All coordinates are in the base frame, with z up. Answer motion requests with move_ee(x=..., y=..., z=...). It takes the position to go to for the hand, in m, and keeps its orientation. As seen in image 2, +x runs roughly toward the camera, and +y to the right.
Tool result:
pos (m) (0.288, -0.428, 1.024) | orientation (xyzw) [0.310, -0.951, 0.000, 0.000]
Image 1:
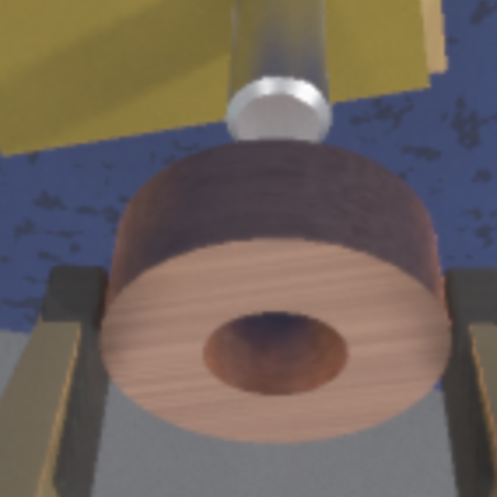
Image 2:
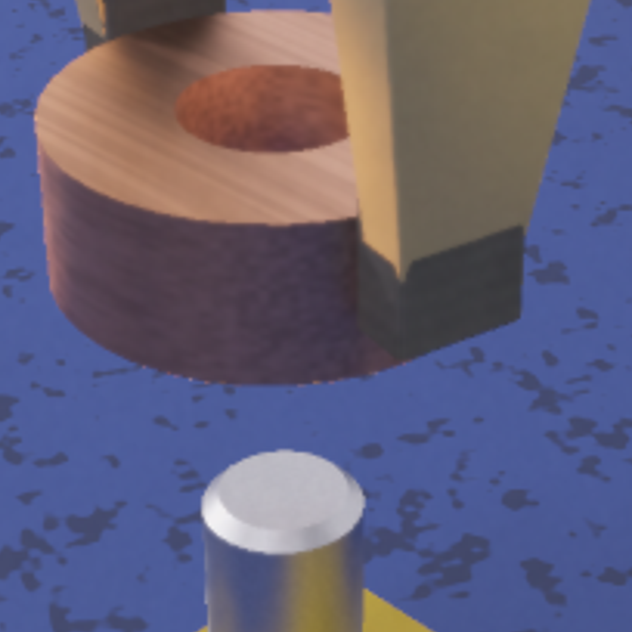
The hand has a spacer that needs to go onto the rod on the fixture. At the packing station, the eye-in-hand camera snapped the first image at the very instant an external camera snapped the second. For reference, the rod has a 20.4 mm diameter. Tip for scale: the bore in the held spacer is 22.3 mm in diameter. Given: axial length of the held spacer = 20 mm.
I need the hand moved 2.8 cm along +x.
move_ee(x=0.316, y=-0.428, z=1.024)

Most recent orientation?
[0.310, -0.951, 0.000, 0.000]
